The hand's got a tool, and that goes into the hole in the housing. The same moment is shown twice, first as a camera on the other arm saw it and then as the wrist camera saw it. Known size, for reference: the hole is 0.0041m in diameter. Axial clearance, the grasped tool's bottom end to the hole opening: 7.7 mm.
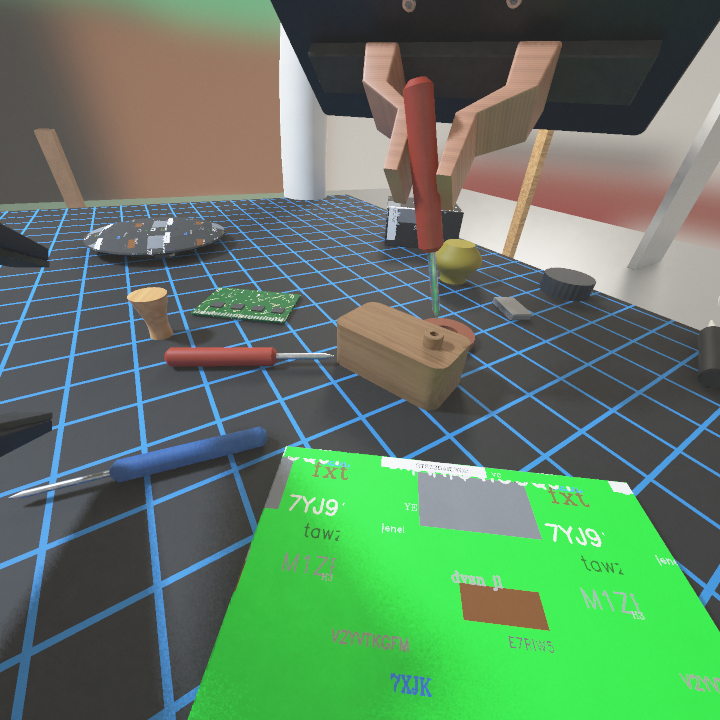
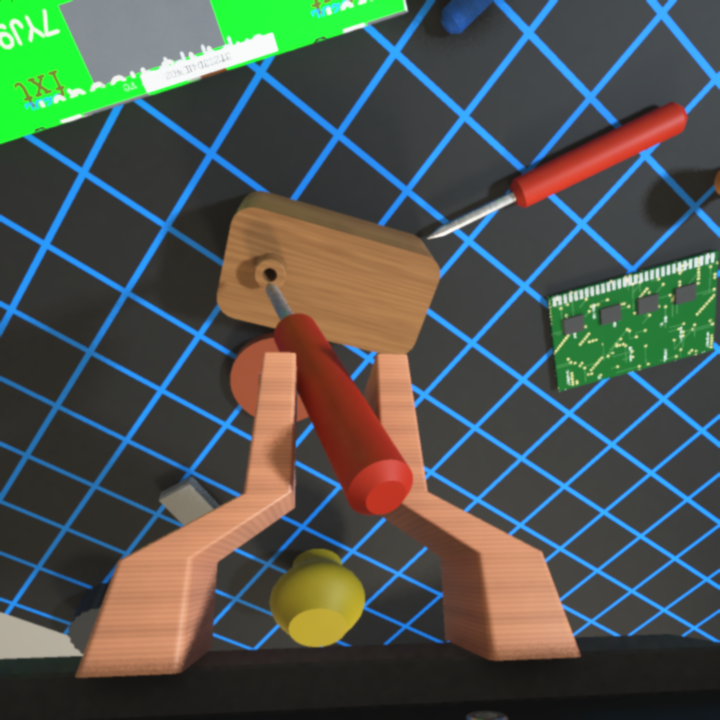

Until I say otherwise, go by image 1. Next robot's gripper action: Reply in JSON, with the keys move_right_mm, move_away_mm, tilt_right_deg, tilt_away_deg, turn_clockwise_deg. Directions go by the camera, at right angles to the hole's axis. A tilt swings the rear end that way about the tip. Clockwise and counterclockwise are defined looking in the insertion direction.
{"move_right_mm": 0.2, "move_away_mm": 0.2, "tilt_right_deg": 15, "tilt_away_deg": -3, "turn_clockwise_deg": 0}
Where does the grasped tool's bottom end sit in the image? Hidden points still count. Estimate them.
[437, 319]
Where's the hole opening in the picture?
[434, 333]
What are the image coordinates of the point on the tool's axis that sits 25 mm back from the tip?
[432, 264]
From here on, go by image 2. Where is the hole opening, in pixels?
[269, 275]
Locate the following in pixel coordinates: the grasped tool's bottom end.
[268, 283]
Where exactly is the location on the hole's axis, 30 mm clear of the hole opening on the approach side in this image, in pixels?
[260, 316]
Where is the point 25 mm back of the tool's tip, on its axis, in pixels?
[288, 320]
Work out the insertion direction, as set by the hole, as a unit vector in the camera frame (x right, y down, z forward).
[-0.08, -0.46, 0.89]
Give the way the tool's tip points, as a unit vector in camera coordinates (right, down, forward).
[-0.33, -0.46, 0.83]
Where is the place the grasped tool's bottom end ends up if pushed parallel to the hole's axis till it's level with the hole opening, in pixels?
[270, 274]
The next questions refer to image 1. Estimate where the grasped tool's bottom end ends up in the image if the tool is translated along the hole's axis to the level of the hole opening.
[434, 334]
